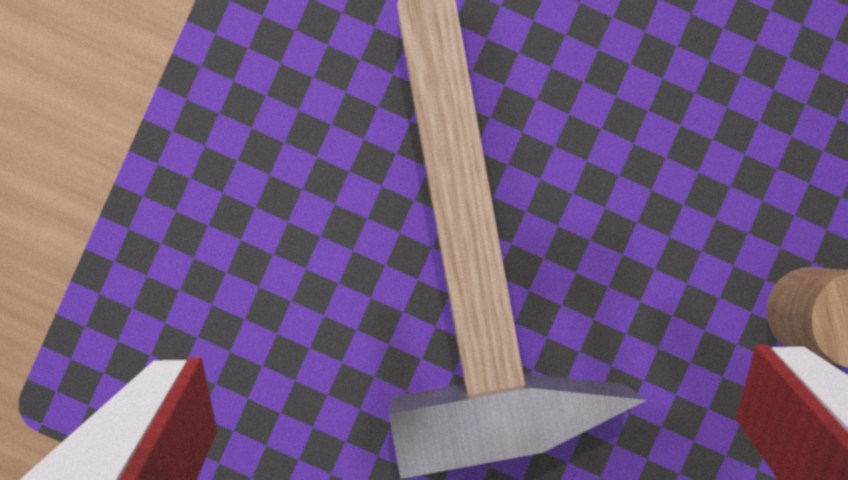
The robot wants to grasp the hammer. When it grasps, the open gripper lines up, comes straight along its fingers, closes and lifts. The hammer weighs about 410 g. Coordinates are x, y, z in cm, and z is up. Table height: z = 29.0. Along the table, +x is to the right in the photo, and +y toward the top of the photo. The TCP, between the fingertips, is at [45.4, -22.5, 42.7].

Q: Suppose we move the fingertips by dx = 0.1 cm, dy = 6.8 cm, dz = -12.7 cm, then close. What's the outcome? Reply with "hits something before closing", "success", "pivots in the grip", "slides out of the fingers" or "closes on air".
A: pivots in the grip

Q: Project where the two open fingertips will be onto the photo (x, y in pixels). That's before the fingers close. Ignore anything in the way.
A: [325, 142] and [575, 138]
